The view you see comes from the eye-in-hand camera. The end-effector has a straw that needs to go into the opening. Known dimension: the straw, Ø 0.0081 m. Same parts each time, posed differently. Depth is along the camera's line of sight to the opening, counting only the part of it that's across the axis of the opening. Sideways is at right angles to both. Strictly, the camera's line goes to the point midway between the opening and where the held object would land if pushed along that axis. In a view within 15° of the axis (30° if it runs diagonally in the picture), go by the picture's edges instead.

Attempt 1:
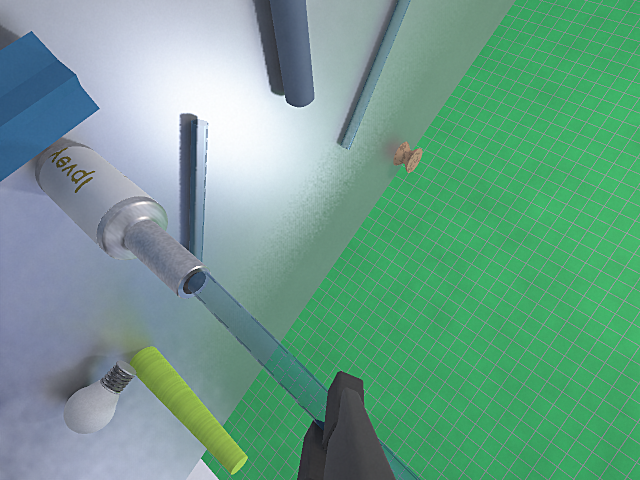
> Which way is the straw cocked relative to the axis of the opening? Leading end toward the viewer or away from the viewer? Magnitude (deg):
away, 4°
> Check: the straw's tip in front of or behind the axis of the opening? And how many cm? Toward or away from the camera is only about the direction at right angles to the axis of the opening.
in front, 0.09 cm

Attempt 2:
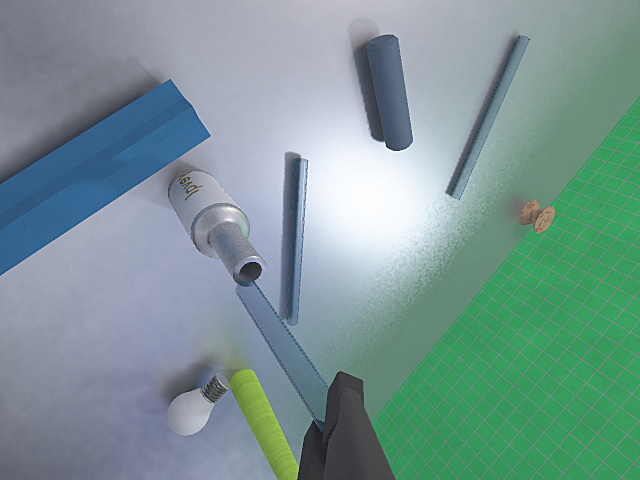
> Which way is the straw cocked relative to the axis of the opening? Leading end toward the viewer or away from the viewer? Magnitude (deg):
0°
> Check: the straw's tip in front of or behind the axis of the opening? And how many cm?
behind, 0.35 cm

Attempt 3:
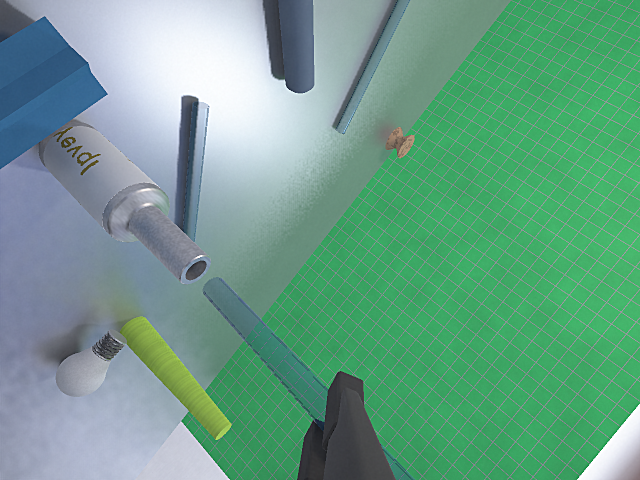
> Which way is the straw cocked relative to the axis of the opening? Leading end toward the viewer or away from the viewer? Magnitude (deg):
away, 16°

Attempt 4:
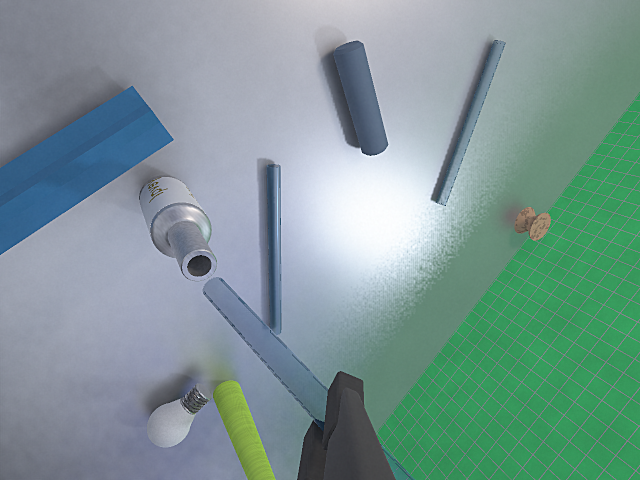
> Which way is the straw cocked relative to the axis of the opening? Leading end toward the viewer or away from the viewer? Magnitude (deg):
toward, 13°
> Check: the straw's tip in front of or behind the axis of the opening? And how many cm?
behind, 0.19 cm

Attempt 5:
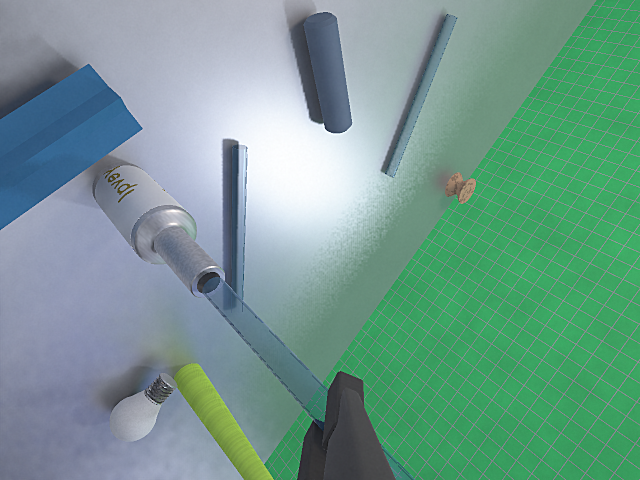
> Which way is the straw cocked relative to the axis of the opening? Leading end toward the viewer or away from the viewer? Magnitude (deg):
0°
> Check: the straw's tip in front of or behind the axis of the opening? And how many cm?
behind, 0.02 cm

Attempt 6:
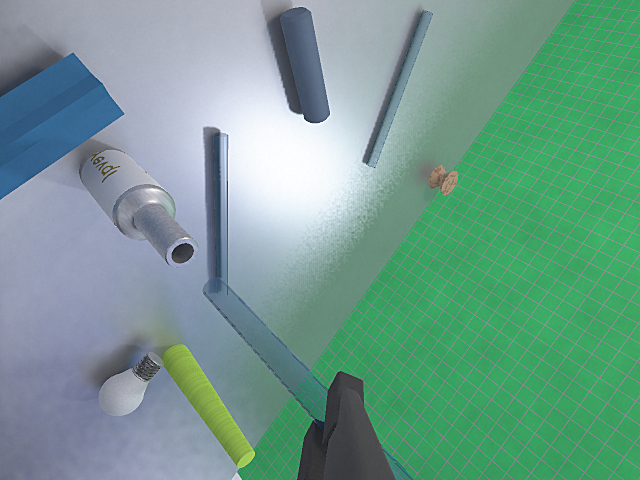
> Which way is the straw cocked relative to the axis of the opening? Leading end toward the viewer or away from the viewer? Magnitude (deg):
0°
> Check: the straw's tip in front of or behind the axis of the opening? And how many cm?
0.00 cm

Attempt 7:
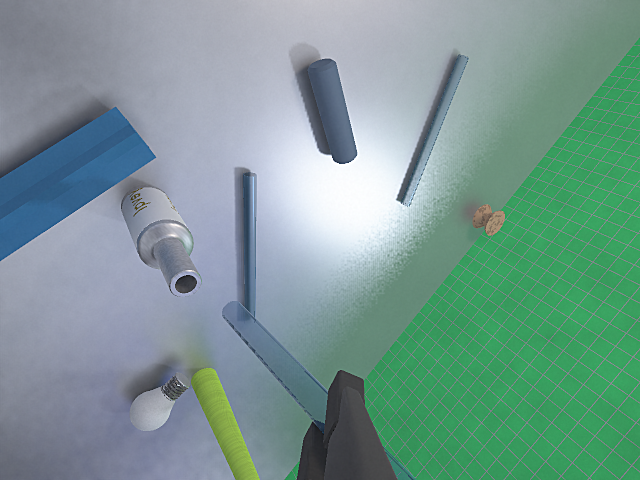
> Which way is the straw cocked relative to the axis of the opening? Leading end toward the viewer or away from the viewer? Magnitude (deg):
away, 6°
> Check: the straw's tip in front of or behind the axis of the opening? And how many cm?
in front, 0.02 cm
